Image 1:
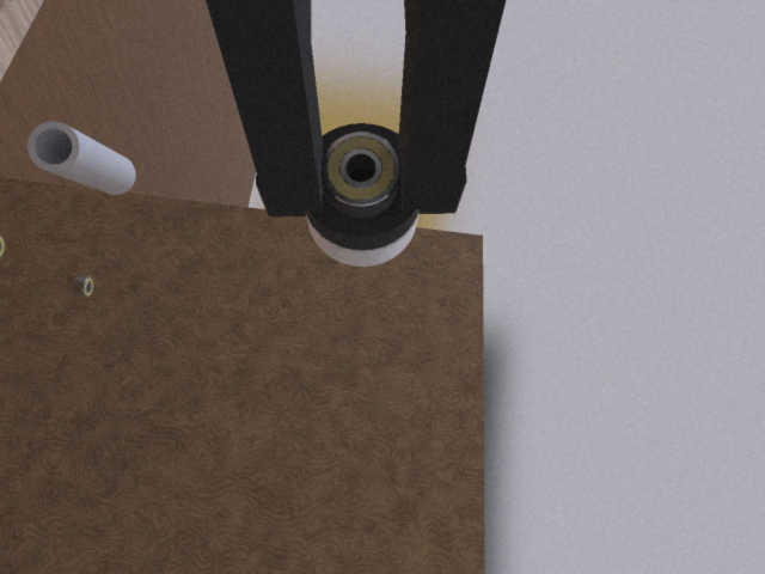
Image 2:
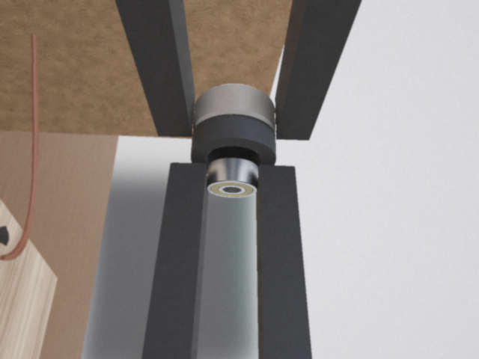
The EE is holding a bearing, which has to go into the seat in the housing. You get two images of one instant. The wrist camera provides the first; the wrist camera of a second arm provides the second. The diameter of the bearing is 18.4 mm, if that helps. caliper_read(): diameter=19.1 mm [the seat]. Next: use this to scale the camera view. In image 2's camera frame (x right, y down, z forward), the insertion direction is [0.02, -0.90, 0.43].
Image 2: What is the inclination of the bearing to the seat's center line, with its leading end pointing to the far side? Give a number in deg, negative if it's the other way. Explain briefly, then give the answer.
If it were straight, the bearing would be seen about 63° from end-on
It's seen about 68° from end-on
Its back end leans 68 - 63 = 5° to the far side, so its leading end points to the near side
Answer: -5
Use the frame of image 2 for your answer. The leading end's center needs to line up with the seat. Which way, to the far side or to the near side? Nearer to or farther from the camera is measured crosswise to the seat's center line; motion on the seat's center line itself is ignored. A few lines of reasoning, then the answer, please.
Image 2: leading end at (233, 168), seat at (233, 160)
Image 1: leading end at (361, 182), seat at (361, 178)
Let g be the gap along the axis, d the offset away from image 2's camera, and s the offset to the right in image 2
s ≈ 0.0 mm
In image 2 it looks 2.8 mm out along the axis: 0.88 g + 0.48 d = 2.8
In image 1 it looks -0.9 mm out along the axis: 0.46 g - 0.89 d = -0.9
Solving: g = 2.1 mm, d = 2.1 mm
Answer: Near side
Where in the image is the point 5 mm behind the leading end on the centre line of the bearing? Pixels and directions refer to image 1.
(361, 173)
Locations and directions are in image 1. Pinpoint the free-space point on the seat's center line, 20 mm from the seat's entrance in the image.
(361, 134)
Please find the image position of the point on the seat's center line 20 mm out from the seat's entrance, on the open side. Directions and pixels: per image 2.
(232, 212)
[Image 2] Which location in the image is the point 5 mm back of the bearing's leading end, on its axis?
(232, 181)
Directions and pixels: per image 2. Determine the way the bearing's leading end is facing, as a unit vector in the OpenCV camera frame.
[0.04, -0.94, 0.35]
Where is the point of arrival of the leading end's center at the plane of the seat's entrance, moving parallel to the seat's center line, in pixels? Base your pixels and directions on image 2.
(233, 163)
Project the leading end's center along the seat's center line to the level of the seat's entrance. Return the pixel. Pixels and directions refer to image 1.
(361, 185)
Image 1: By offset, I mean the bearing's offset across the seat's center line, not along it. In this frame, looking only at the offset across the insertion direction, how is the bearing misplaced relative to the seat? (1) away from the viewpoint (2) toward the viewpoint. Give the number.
2
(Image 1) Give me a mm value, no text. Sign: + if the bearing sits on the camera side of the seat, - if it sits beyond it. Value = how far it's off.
2.1
